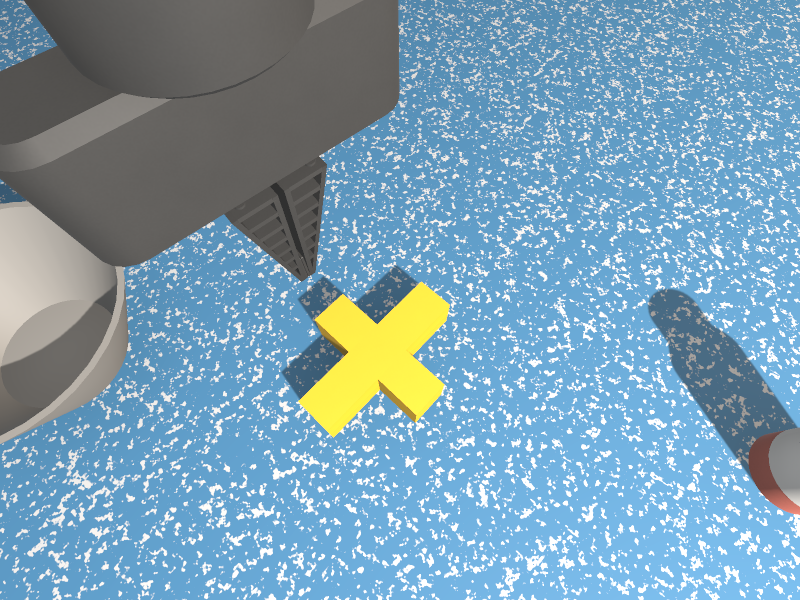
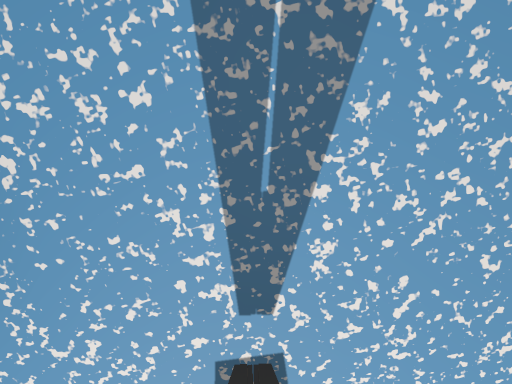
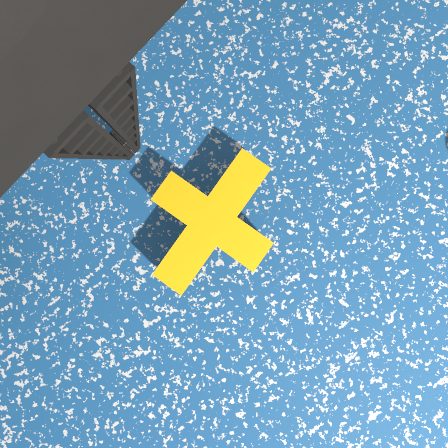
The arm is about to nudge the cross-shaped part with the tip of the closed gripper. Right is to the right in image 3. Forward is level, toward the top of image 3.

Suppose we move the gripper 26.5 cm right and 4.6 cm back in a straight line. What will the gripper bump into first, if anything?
The cross-shaped part
